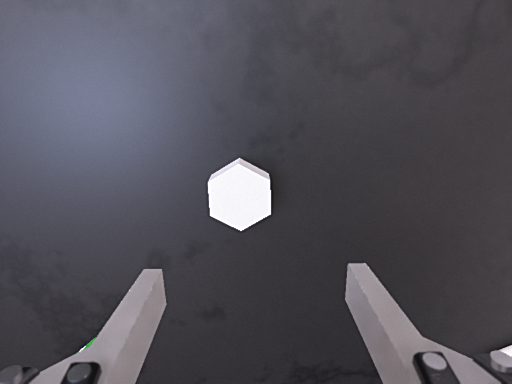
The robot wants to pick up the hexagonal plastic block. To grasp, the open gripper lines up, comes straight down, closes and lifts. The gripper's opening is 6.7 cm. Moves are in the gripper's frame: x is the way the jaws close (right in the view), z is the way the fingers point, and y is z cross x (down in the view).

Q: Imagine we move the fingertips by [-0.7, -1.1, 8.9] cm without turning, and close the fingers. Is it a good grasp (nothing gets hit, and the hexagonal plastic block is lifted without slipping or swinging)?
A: Yes.

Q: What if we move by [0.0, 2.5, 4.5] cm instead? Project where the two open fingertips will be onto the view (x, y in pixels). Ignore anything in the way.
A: [191, 278] and [318, 274]

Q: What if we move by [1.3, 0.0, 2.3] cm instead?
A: [206, 255] and [360, 251]
